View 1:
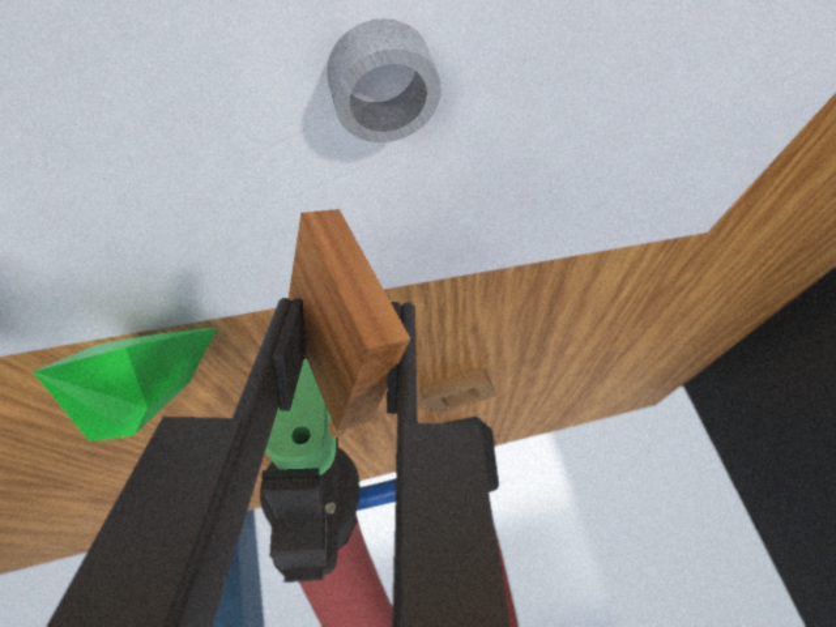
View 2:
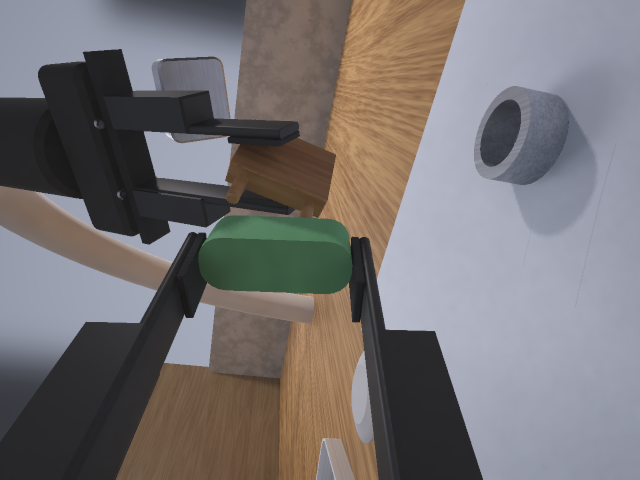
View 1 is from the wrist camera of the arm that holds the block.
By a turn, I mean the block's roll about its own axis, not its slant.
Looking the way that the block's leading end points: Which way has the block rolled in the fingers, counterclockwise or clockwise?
Counterclockwise
